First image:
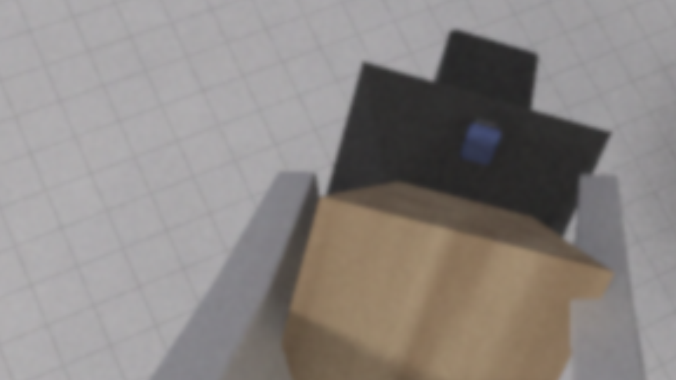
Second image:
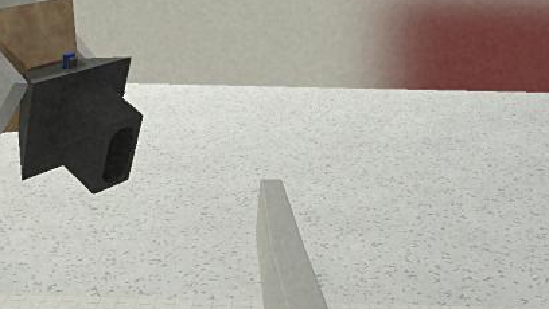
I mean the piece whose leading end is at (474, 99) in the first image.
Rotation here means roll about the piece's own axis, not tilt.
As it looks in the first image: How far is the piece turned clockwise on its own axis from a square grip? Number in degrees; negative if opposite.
20
